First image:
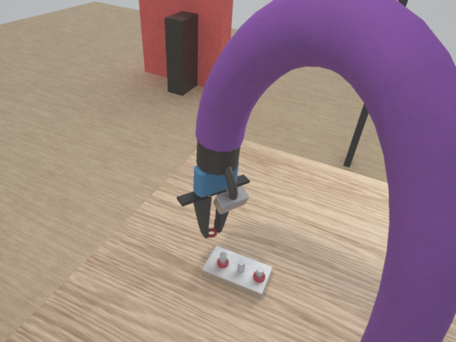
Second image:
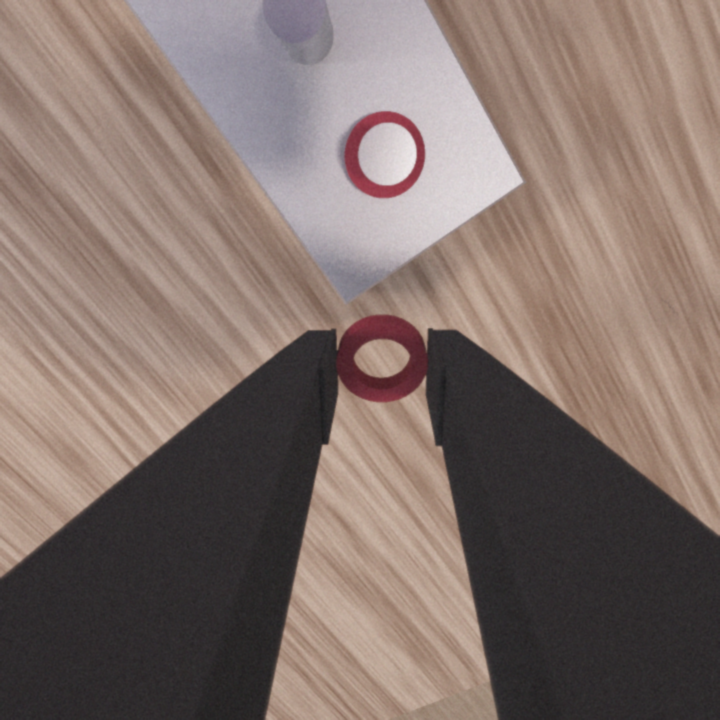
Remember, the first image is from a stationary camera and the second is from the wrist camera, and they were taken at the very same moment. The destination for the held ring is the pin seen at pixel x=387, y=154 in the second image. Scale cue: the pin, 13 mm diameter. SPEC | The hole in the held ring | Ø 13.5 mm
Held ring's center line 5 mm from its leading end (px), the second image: (381, 364)
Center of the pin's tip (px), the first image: (223, 254)
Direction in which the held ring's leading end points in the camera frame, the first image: [0.01, 0.86, 0.51]
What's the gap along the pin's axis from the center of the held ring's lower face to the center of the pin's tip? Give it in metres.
Unclear at this size: about 0.0070 to 0.0190 m. A closer look would settle it.
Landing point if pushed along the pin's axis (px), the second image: (380, 339)
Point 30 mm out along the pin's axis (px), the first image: (224, 243)
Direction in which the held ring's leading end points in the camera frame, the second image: [0.03, -0.50, 0.86]
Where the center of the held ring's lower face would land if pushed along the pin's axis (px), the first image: (211, 237)
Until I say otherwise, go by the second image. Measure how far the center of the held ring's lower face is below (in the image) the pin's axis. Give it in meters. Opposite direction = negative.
0.0443
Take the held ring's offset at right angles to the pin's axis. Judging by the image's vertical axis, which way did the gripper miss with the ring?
Down
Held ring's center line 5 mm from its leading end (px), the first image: (211, 231)
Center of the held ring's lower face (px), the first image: (211, 233)
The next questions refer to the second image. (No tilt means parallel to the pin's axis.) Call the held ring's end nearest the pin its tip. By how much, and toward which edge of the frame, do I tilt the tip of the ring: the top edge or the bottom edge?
8° toward the bottom edge
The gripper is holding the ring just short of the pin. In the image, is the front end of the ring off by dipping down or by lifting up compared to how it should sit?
up
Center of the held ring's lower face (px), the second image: (381, 353)
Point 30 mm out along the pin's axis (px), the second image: (393, 151)
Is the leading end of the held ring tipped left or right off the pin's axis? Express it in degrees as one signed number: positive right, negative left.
0
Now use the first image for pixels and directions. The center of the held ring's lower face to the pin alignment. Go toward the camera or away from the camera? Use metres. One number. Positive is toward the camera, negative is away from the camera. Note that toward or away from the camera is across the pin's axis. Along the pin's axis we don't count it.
0.0373
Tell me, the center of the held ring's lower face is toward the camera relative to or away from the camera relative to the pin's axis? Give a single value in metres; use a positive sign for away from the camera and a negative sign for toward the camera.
0.0373
